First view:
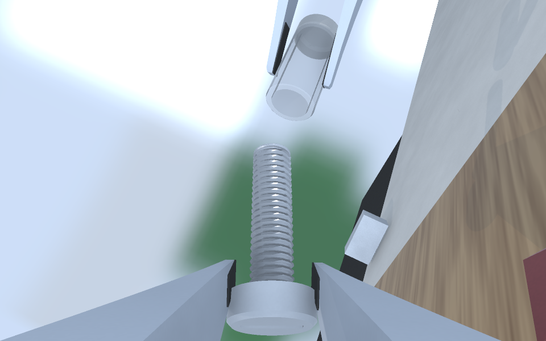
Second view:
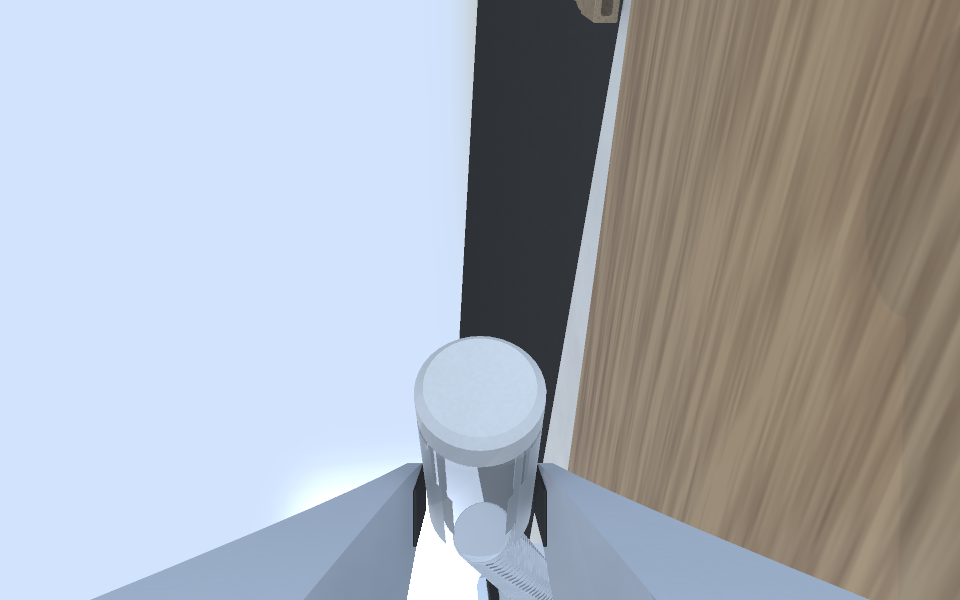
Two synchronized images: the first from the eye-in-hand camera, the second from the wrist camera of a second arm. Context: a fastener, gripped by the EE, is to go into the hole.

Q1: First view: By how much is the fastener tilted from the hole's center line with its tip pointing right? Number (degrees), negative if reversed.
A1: -18
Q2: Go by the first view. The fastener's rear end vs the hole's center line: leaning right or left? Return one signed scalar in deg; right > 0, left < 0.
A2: 18
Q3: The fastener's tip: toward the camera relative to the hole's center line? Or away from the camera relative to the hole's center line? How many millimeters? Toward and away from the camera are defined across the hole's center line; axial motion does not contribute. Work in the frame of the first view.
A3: 3.9 mm away
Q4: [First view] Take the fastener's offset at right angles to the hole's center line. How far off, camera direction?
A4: 3.9 mm too far from the camera.
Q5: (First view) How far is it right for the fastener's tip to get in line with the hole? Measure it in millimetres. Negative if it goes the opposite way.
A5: -1.1
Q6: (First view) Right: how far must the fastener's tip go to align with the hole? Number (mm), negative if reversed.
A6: -1.1
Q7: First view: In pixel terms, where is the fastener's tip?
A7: [272, 153]
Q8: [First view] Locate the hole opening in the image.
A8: [289, 103]
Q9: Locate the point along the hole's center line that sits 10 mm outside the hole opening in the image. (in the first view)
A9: [282, 120]
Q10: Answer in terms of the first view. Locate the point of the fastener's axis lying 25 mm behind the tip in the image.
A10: [271, 206]
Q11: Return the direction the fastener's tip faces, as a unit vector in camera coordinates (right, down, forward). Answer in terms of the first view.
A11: [0.00, -0.85, 0.53]
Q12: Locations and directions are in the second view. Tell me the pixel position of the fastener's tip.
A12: [480, 531]
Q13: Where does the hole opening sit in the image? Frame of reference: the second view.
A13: [479, 506]
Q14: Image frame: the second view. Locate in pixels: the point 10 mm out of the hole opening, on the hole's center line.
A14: [479, 523]
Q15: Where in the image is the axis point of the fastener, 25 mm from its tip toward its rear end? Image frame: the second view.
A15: [509, 559]
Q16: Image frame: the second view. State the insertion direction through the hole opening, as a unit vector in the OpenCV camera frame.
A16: [0.00, -0.61, -0.79]
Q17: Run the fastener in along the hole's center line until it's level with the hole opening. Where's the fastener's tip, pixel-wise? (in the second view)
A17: [481, 489]
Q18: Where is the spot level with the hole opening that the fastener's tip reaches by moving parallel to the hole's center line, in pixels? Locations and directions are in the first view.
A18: [289, 110]
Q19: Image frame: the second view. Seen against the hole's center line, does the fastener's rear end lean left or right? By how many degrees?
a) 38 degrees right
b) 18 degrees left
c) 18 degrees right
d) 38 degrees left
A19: c
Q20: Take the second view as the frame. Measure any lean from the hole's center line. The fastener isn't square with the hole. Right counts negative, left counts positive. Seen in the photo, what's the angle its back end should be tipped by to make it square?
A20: 18°
